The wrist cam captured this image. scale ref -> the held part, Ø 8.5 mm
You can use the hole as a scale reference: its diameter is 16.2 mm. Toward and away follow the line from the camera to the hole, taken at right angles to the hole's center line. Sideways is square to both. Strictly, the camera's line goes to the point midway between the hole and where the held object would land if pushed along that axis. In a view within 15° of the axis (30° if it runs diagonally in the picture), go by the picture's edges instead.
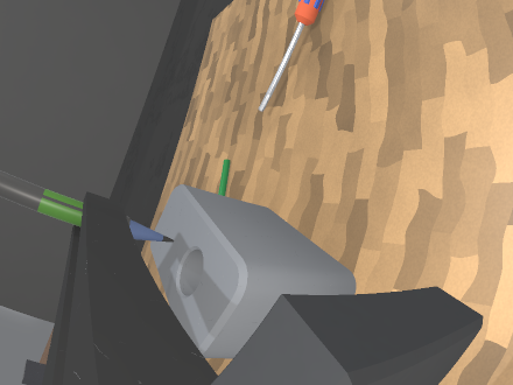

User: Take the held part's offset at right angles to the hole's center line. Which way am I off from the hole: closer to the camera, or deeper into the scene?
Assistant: Deeper into the scene.

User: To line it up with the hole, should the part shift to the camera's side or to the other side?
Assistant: the camera's side

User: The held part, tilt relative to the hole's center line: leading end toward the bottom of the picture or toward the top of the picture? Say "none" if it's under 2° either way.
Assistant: none

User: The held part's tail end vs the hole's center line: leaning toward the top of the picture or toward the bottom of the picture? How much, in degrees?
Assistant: 0°

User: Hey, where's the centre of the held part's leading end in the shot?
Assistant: [173, 241]

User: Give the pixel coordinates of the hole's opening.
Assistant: [189, 272]

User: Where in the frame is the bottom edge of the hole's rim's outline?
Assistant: [182, 294]

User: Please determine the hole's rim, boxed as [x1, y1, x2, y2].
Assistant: [177, 248, 201, 295]

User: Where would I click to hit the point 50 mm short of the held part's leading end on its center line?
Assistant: [39, 199]

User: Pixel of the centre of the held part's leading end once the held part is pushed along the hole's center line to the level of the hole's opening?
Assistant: [179, 242]
